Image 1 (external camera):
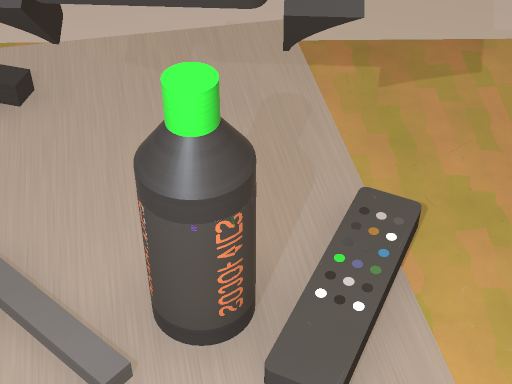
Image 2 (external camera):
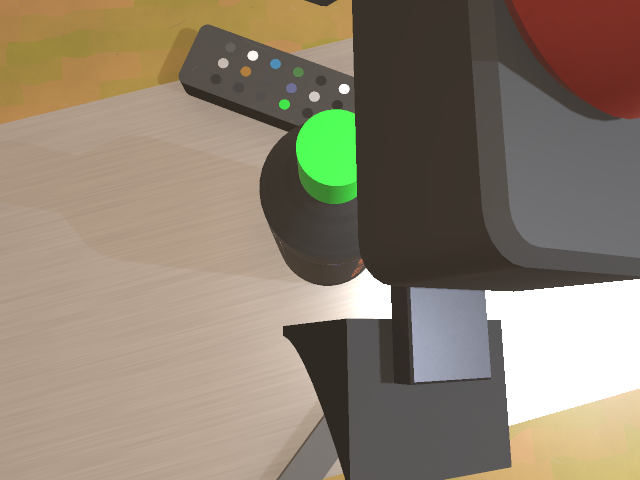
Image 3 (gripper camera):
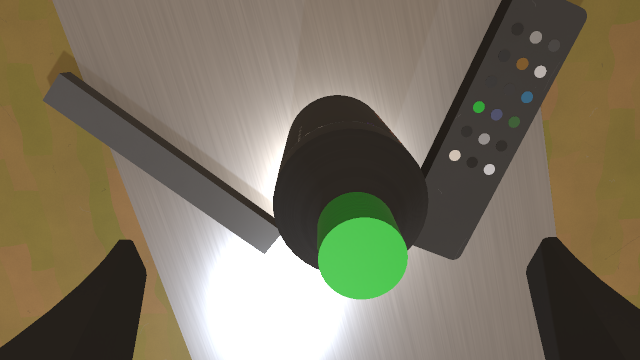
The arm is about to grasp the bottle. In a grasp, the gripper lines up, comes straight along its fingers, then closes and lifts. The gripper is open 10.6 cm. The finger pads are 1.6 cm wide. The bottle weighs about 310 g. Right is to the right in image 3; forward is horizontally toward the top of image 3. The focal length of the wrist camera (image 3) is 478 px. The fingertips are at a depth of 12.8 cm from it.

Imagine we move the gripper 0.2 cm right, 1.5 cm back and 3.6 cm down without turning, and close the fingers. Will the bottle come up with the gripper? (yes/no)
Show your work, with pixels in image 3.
Open fingertips: (185, 250) and (488, 248)
Their height above the table: 15.0 cm
Way in: clear.
The fingers overlap it by 2.0 cm from their tips.
Width at the pads: 2.8 cm
Once gripped, the pads press on it about 5° from head-on.
Weight: about 310 g
Center of mass: (343, 173)
The pads can hold that.
Answer: yes

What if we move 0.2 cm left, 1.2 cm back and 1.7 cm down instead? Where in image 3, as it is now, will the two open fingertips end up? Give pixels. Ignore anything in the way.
(156, 267) and (500, 265)
